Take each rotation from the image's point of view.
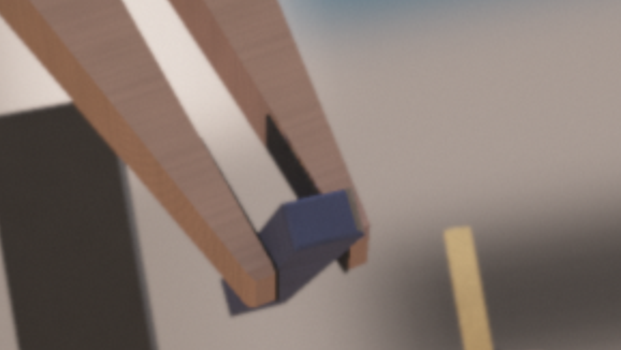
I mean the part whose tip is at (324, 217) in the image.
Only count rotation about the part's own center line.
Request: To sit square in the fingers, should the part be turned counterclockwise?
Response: Yes

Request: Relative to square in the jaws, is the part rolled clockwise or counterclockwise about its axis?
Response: Clockwise
